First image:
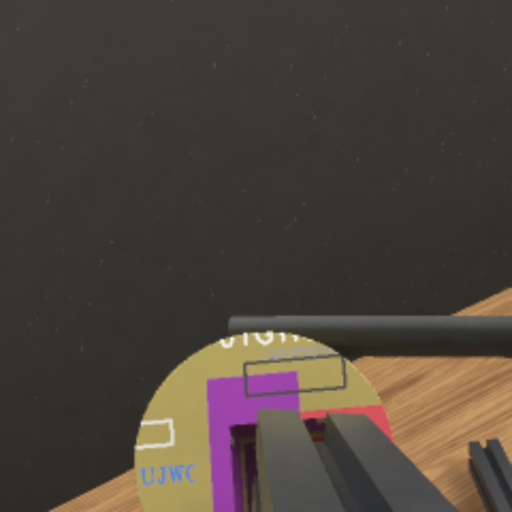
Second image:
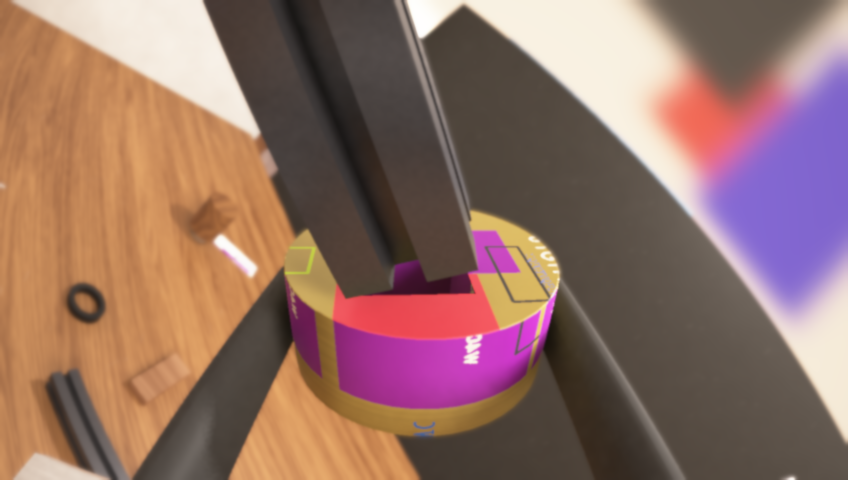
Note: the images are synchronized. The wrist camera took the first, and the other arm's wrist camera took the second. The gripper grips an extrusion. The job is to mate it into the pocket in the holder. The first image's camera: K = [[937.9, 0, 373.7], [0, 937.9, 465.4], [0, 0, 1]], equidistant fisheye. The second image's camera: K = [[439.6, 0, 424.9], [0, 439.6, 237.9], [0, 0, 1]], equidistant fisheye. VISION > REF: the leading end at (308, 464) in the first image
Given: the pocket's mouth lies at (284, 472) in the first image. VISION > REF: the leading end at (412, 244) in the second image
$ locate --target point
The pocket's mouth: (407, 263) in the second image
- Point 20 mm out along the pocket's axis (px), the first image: (273, 455)
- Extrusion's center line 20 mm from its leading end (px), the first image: (317, 488)
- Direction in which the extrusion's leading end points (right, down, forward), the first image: [-0.14, -0.19, 0.97]
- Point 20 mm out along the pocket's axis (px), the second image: (411, 153)
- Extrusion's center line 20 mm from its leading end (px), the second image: (368, 131)
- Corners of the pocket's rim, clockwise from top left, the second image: (352, 239), (454, 238), (475, 293), (347, 295)
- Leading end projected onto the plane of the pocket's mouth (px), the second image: (410, 278)
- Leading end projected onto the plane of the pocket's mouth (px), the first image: (311, 469)
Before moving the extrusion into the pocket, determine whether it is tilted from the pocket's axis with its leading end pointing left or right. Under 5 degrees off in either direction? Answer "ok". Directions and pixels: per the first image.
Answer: Left
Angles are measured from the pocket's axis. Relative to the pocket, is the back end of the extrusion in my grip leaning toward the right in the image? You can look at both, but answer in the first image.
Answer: Yes
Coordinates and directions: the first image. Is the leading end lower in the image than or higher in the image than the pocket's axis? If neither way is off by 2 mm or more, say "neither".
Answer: neither
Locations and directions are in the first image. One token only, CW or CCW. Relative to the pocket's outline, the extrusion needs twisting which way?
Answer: CCW
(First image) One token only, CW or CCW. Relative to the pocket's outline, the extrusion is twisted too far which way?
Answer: CW
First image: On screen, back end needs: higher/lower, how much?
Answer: Higher, 20°
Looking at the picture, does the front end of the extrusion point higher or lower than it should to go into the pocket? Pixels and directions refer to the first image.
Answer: higher
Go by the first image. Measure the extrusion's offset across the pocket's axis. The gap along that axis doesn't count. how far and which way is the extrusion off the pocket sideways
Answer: 5 mm right
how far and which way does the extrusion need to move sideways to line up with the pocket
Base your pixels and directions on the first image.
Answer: 5 mm left
